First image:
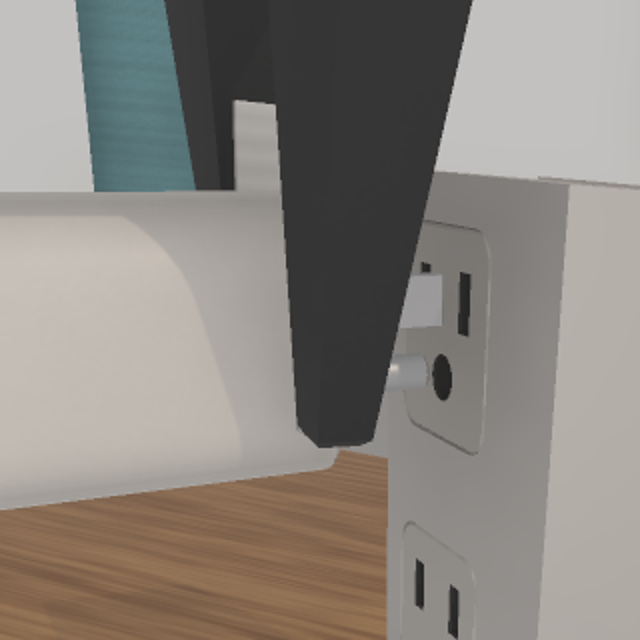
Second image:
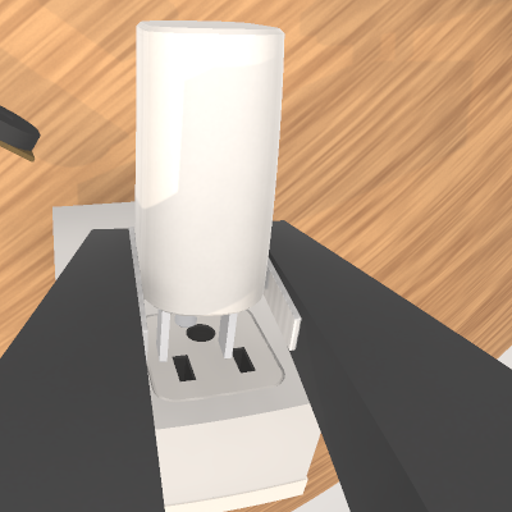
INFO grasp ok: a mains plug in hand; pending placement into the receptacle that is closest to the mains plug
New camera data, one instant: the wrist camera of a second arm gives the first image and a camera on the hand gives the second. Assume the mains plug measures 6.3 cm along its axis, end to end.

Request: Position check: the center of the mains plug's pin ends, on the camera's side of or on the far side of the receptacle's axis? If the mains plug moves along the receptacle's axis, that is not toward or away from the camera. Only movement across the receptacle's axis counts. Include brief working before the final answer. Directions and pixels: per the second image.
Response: The second image: tip at [189, 338], receptacle at [207, 348]
The first image: tip at [423, 327], receptacle at [443, 336]
Let g be the gap along the axis, d the offset away from the second image's camera, and s the offset to the right in the second image
s ≈ -3.9 mm
In the second image it looks 2.0 mm out along the axis: 0.77 g + 0.63 d + 0.01 s = 2.0
In the first image it looks -1.1 mm across the axis (down is positive): 0.9 d - 0.43 s = -1.1
Solving: g = 5.2 mm, d = -3.1 mm
Answer: camera's side
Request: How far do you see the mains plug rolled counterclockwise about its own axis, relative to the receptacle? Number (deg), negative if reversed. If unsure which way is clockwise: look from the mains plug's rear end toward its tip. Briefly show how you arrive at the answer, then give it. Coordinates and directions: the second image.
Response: Across its tip, its midline runs from [155, 339] to [223, 336]
Matched to the receptacle, that would run from [155, 341] to [222, 334]
So it's rolled about 5° clockwise
Answer: -5
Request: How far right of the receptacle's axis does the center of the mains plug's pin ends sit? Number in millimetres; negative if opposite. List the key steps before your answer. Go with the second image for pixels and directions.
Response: Tip at [189, 338], receptacle at [207, 348]
Gap along the axis ≈ 5.2 mm
Pushed straight in, it lands at [188, 357]
Its miss has a component of 18.5 px left
Scale that way ≈ 4.68 px/mm
Offset = 18.5 / 4.68 = 4.0 mm
Answer: -4.0
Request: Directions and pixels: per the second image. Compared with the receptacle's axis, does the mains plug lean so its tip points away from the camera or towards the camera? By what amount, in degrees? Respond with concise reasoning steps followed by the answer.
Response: If it were straight, the mains plug would be seen about 52° from end-on
It's seen about 56° from end-on
Its rear end leans 56 - 52 = 4° away from the camera, so its tip points towards the camera
Answer: 4° towards
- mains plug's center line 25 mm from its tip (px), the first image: [239, 339]
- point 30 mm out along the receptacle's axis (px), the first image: [232, 336]
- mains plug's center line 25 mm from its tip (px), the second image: [197, 227]
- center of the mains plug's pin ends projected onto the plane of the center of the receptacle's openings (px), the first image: [458, 327]
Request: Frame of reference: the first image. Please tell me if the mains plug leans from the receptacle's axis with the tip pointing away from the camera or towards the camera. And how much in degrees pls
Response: 2° towards
